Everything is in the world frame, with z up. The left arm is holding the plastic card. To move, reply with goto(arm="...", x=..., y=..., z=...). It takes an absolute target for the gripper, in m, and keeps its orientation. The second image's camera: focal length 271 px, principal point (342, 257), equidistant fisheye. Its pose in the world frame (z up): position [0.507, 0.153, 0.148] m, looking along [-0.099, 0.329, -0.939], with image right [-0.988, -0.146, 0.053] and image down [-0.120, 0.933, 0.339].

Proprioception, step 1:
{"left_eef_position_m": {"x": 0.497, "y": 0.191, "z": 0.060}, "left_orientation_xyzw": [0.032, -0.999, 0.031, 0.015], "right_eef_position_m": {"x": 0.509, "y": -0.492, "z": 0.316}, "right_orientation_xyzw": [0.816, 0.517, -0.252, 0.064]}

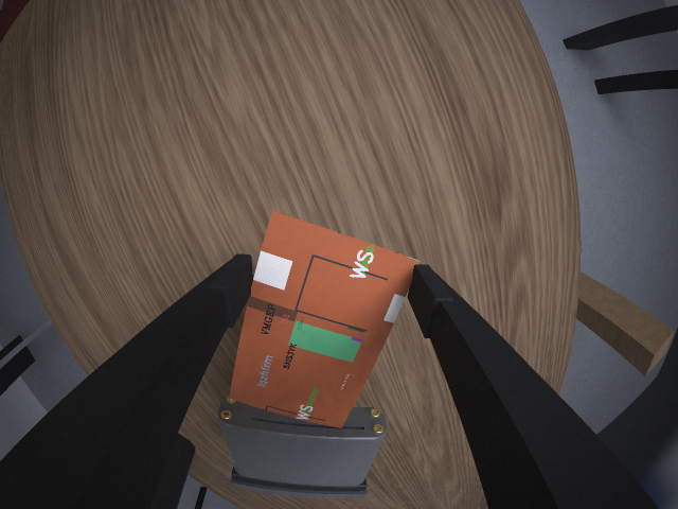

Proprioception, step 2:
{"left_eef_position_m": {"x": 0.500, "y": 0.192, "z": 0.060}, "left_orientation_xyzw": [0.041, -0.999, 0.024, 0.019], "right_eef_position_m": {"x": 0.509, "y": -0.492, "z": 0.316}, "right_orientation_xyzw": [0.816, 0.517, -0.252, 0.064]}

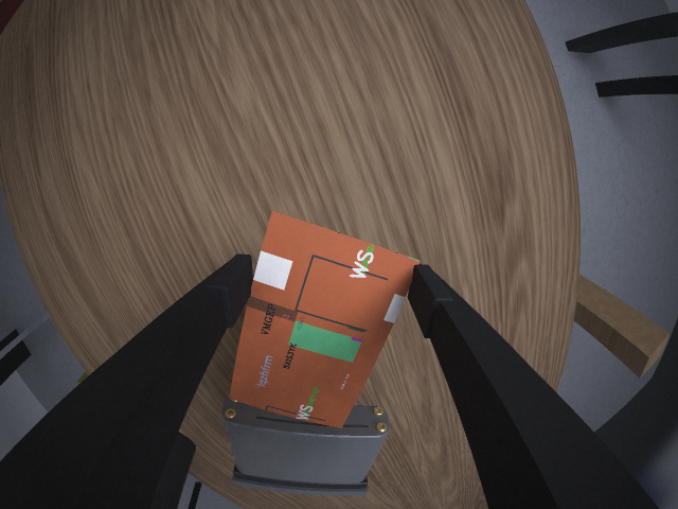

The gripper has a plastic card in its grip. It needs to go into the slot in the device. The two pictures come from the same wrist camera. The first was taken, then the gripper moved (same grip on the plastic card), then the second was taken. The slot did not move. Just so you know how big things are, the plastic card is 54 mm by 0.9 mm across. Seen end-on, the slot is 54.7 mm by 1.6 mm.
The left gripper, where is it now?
{"x": 0.500, "y": 0.192, "z": 0.060}

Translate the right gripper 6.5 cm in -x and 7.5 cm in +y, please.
goto(arm="right", x=0.444, y=-0.417, z=0.316)

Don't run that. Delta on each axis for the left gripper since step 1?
{"x": 0.003, "y": 0.001, "z": 0.000}

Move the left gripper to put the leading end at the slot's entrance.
goto(arm="left", x=0.487, y=0.199, z=0.059)
